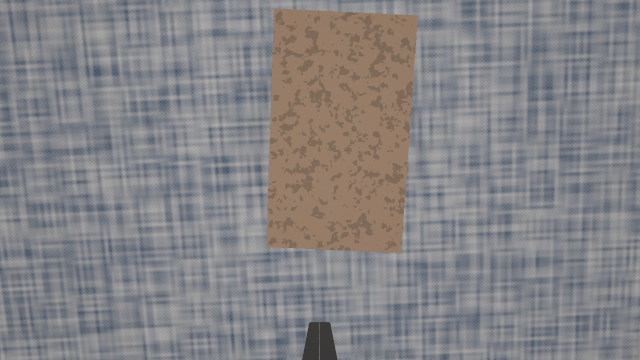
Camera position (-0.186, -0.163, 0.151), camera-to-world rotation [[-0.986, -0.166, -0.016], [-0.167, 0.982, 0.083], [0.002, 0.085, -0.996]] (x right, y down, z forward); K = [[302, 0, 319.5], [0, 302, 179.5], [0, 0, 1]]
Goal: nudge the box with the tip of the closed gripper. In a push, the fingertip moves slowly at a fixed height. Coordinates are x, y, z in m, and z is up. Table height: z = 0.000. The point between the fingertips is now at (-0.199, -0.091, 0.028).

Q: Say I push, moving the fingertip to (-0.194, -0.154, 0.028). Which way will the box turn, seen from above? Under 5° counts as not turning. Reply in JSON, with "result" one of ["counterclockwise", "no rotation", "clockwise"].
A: {"result": "no rotation"}
